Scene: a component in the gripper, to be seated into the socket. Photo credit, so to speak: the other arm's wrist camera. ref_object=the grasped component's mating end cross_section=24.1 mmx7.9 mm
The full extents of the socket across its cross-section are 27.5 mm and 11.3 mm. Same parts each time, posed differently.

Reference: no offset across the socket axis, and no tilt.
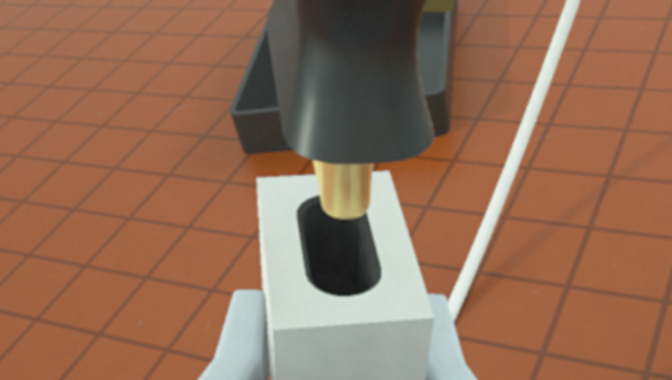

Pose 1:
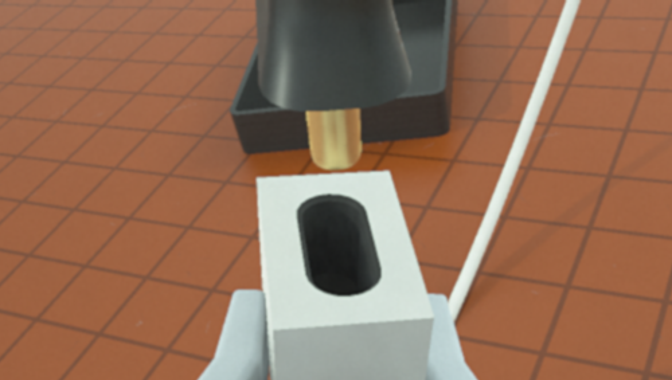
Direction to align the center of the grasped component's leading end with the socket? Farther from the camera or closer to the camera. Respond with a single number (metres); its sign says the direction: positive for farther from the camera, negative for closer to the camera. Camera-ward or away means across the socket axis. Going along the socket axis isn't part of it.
-0.005
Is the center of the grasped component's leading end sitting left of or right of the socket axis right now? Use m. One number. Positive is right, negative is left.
-0.001
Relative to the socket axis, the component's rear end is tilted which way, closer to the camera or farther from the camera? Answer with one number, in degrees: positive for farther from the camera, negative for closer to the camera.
-2
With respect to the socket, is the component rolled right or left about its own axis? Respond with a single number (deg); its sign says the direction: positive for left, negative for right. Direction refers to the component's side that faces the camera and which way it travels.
2
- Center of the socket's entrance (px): (337, 241)
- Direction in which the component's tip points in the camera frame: [0.03, 0.69, 0.72]

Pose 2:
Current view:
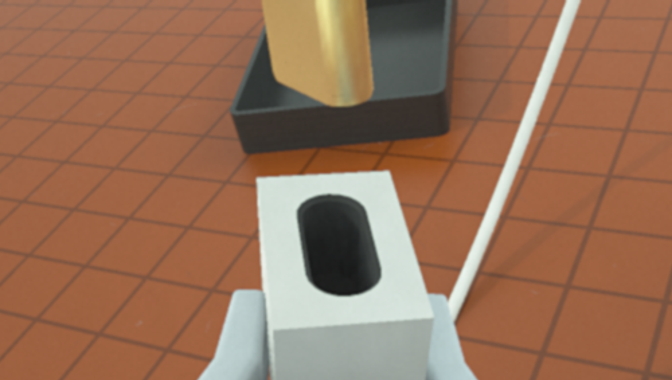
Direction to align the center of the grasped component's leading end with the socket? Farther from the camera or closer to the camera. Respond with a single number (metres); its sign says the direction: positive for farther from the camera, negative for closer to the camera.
-0.006
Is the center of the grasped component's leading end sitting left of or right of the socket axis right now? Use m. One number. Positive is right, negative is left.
-0.003
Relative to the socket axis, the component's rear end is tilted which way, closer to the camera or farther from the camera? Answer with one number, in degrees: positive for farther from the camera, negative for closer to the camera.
10
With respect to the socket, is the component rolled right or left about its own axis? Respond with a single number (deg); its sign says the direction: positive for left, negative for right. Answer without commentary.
-24
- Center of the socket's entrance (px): (337, 241)
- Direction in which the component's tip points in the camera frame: [0.11, 0.82, 0.56]

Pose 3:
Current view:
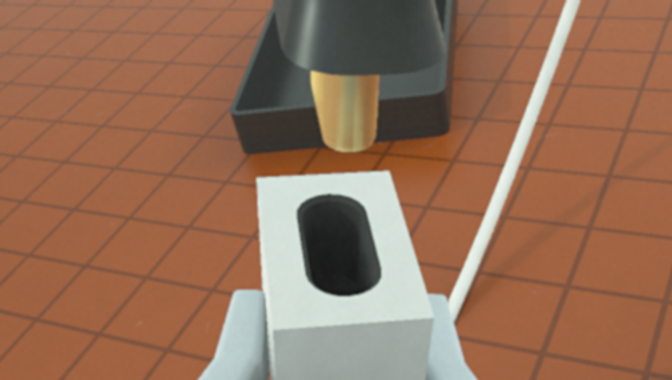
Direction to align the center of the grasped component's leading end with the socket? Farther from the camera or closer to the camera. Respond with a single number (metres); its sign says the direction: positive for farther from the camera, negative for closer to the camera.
0.001
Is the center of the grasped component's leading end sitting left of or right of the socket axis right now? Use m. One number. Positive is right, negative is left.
0.000
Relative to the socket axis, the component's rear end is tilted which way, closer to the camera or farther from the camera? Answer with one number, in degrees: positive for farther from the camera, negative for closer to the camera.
0
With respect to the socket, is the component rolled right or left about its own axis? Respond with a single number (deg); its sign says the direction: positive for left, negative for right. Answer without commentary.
0
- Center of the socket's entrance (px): (337, 241)
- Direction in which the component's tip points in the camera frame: [-0.04, 0.72, 0.69]

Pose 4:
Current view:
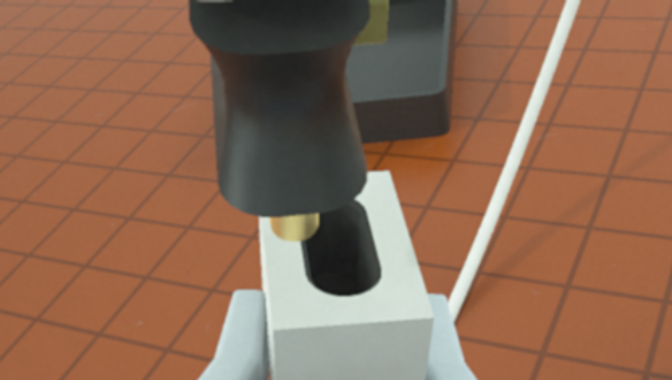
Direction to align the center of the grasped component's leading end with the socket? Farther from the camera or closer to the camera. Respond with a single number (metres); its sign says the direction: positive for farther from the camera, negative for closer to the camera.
0.001
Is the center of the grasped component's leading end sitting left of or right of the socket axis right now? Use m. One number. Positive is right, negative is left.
-0.008
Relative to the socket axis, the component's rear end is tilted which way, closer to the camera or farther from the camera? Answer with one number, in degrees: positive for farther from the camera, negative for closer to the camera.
-8
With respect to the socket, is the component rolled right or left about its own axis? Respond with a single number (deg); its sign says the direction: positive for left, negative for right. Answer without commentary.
0
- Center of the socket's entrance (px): (337, 241)
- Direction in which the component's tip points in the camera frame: [0.00, 0.62, 0.78]
